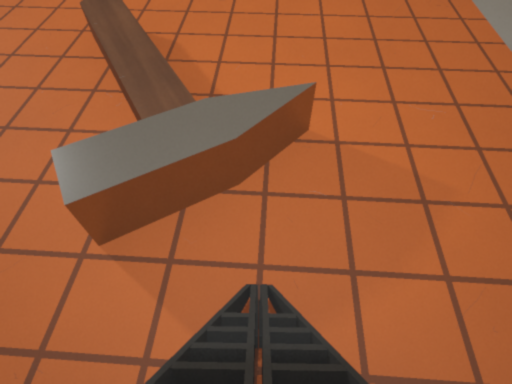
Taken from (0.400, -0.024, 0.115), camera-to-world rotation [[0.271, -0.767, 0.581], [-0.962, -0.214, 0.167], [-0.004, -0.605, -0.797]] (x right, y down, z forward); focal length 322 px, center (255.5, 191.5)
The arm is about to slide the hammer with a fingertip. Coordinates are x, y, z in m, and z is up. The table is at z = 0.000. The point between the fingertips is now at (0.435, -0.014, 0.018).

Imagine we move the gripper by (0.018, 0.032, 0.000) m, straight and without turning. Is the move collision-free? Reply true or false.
true

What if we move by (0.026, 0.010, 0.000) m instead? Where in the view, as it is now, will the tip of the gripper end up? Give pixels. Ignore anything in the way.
(250, 214)

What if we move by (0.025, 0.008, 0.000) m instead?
(255, 216)

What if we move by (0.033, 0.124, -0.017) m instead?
(25, 166)

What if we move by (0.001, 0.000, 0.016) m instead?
(260, 265)

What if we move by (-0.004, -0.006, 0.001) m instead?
(275, 307)
